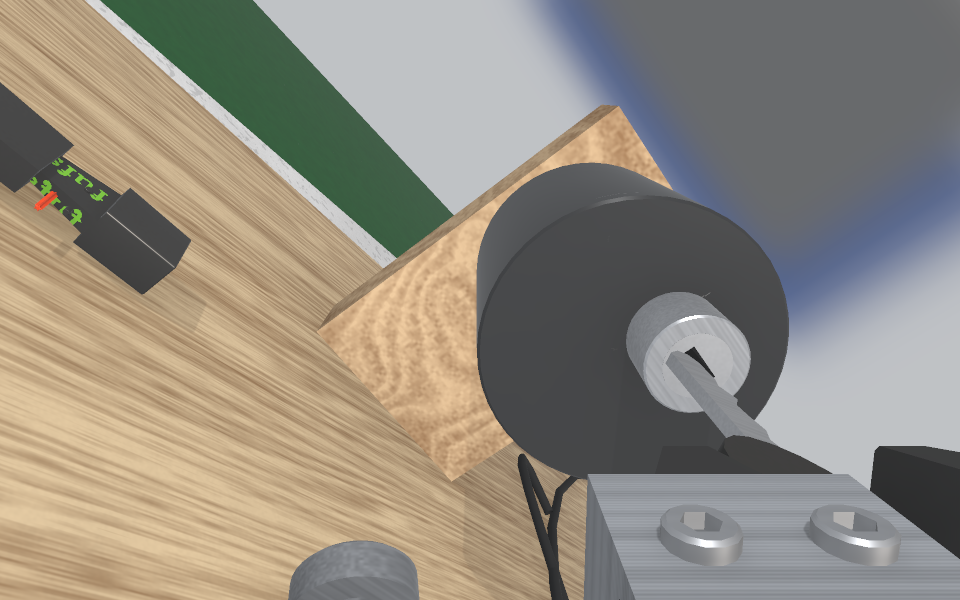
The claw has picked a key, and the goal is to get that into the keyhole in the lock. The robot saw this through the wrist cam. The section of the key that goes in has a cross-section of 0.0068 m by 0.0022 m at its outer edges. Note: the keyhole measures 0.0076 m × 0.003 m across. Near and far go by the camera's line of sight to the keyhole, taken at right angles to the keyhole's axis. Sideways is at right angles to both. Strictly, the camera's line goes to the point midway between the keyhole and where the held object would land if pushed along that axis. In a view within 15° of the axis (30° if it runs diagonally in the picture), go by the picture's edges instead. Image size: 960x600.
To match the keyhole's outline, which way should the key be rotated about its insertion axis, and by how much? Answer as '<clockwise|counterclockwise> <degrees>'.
clockwise 31
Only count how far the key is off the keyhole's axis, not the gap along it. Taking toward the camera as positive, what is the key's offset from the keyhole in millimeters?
4.6 mm
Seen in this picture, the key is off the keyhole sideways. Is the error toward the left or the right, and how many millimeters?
Toward the left, 1.6 mm
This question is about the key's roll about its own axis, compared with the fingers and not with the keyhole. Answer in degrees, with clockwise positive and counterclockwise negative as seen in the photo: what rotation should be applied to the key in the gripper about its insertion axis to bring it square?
-22°
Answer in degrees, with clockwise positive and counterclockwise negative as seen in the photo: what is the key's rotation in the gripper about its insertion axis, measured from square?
+22°
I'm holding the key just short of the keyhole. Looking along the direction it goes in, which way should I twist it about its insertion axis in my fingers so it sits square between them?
Counterclockwise
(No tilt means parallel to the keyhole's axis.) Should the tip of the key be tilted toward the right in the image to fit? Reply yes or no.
yes
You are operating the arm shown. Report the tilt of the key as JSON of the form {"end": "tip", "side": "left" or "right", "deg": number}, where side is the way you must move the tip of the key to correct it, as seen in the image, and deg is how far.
{"end": "tip", "side": "right", "deg": 2}
